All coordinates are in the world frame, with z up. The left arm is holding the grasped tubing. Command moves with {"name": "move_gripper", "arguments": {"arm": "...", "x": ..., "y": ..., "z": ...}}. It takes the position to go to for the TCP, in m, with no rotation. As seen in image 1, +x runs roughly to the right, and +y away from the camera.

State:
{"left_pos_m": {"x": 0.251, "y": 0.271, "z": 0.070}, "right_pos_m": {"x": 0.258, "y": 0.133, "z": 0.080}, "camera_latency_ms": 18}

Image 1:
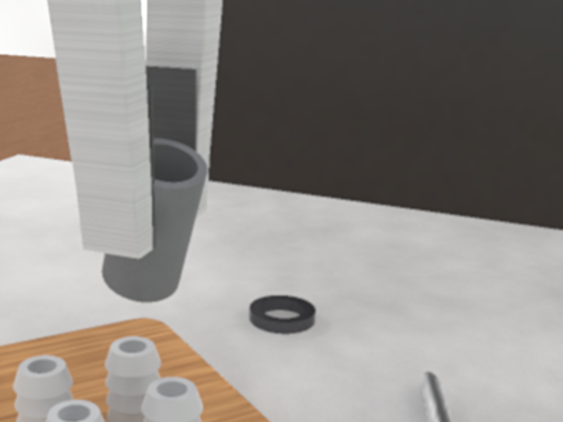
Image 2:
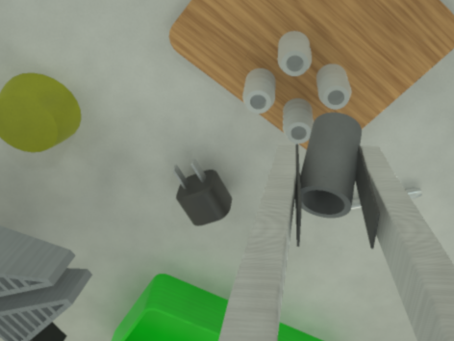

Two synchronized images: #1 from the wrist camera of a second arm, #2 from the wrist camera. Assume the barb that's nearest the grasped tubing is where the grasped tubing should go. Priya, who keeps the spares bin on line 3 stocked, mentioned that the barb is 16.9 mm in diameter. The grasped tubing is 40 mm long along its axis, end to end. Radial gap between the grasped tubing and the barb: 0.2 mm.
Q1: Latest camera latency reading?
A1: 18 ms

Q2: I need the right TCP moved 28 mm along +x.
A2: {"name": "move_gripper", "arguments": {"arm": "right", "x": 0.286, "y": 0.133, "z": 0.080}}

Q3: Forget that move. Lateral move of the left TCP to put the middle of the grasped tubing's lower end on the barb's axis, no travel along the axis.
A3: {"name": "move_gripper", "arguments": {"arm": "left", "x": 0.248, "y": 0.274, "z": 0.070}}
